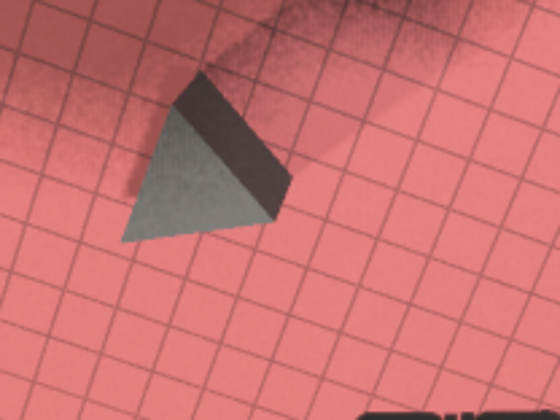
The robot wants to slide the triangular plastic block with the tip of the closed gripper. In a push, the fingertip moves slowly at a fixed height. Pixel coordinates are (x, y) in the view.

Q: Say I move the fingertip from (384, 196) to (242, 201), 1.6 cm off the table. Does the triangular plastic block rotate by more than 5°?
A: Yes
